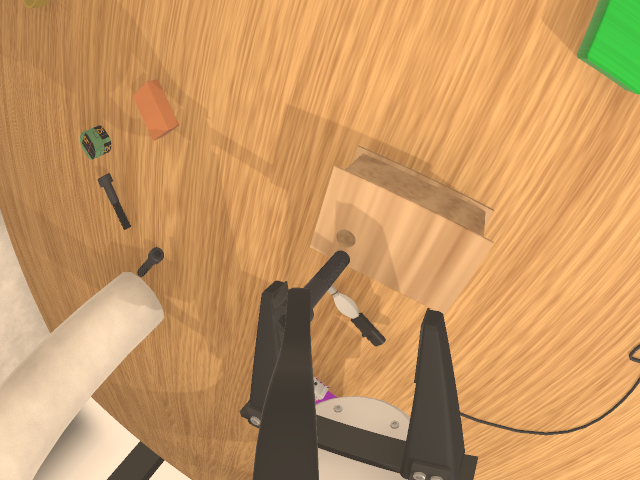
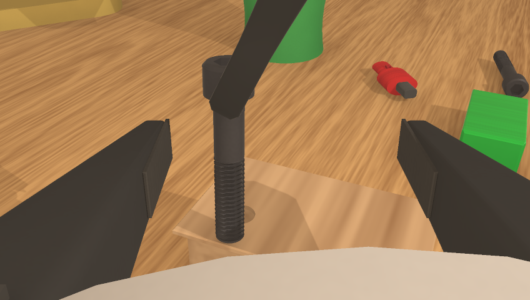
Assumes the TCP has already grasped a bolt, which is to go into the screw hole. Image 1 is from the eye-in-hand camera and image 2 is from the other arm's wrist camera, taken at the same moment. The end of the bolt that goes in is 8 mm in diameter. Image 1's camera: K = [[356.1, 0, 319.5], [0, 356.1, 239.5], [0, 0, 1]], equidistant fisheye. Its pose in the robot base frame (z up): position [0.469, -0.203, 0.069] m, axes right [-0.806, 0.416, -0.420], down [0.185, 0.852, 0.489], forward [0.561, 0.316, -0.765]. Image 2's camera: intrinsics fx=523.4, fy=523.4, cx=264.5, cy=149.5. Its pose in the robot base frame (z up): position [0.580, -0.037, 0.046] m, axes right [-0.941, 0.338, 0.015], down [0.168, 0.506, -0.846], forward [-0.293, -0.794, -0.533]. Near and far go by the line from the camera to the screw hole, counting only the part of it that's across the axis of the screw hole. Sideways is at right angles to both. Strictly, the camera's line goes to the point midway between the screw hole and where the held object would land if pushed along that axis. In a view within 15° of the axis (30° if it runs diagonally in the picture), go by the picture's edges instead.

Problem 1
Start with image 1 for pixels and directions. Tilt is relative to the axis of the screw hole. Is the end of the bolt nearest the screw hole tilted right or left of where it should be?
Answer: right
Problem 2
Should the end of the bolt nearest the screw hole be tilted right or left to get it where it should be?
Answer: left
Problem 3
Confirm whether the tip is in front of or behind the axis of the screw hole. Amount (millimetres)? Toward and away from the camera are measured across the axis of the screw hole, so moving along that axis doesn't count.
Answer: Behind, 10 mm
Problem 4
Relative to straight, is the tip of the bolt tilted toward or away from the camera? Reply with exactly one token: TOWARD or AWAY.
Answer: AWAY
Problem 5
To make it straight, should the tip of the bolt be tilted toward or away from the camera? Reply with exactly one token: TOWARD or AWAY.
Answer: TOWARD
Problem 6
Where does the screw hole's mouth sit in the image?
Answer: [345, 238]
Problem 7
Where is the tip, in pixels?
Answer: [342, 258]
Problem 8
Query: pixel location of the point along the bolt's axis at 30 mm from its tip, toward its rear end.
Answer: [312, 293]
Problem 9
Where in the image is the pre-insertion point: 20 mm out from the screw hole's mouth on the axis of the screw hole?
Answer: [326, 264]
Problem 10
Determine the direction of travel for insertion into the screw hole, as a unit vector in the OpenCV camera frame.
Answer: [0.42, -0.49, 0.76]
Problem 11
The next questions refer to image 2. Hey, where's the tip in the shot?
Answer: [229, 235]
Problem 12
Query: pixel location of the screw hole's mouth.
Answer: [240, 214]
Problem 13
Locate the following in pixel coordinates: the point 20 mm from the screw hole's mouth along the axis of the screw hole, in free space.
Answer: [239, 156]
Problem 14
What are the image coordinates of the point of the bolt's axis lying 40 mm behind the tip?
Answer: [228, 99]
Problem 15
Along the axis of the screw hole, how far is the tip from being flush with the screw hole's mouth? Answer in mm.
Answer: 1 mm
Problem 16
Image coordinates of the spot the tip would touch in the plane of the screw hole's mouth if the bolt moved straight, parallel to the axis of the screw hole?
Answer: [229, 236]
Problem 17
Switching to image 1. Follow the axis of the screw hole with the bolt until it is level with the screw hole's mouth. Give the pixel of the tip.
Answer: [342, 257]
